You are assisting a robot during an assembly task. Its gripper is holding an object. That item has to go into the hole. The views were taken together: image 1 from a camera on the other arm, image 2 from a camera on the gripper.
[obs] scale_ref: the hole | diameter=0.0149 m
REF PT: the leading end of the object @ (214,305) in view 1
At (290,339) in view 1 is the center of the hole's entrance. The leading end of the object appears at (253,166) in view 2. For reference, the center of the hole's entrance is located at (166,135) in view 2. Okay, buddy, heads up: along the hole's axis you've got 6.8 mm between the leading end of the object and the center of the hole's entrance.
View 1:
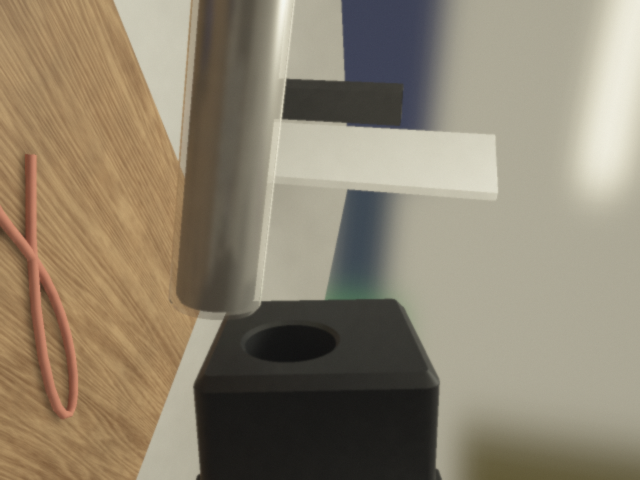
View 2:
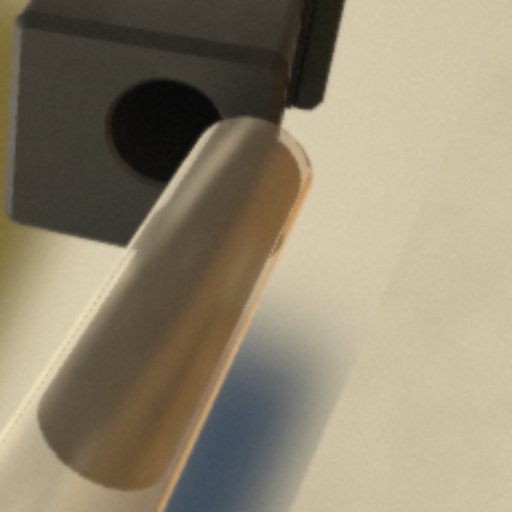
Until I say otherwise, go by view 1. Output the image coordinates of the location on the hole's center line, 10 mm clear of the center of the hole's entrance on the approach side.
(289,280)

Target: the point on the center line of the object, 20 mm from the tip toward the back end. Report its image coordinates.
(226,177)

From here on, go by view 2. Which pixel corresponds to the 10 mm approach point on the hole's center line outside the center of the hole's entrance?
(150,172)

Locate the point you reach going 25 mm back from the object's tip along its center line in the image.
(186,284)

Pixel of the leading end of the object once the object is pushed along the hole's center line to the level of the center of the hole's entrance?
(260,140)

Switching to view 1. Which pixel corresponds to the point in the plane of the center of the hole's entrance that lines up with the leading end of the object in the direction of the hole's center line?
(217,345)

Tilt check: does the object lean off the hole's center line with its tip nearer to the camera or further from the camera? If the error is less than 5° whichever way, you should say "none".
none

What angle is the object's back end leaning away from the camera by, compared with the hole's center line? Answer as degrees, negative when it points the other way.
1

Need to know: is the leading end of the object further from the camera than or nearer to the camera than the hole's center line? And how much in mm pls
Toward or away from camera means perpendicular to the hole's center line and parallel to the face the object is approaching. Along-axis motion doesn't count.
0.2 mm nearer

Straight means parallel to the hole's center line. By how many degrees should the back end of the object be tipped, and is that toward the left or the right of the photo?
8°, toward the left.

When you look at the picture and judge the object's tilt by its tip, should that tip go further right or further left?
The tip should go further right.

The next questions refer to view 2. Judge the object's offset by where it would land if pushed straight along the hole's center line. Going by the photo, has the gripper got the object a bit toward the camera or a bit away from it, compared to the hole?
A bit toward the camera, 3.4 mm.
